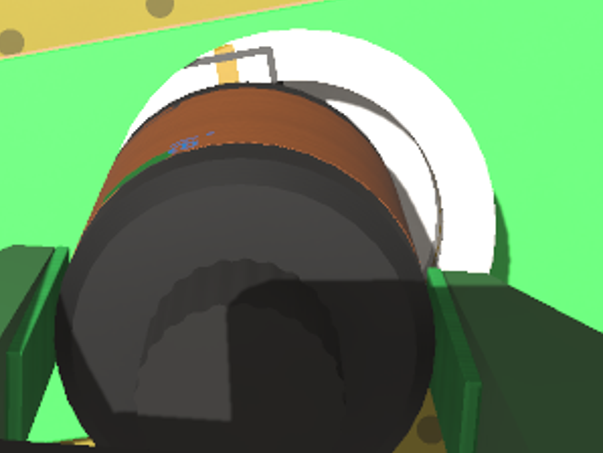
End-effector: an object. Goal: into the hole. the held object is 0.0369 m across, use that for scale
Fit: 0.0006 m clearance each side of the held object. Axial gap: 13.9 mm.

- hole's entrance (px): (297, 223)
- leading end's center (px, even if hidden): (248, 224)
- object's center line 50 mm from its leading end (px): (240, 392)
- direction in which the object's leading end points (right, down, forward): [0.08, -0.22, 0.97]
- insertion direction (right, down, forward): [0.13, -0.02, 0.99]
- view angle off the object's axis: 17.3°
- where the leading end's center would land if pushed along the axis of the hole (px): (255, 213)
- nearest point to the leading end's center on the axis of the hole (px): (294, 234)
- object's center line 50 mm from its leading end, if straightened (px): (212, 283)
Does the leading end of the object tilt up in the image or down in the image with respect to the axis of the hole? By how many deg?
up, 11.3°
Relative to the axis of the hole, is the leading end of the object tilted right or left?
left
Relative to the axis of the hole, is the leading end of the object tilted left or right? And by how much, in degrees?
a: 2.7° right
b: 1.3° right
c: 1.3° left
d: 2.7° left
d
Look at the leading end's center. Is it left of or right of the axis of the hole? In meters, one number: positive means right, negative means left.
-0.0056
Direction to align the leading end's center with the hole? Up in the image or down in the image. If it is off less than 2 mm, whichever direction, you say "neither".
neither
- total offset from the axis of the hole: 0.0057 m
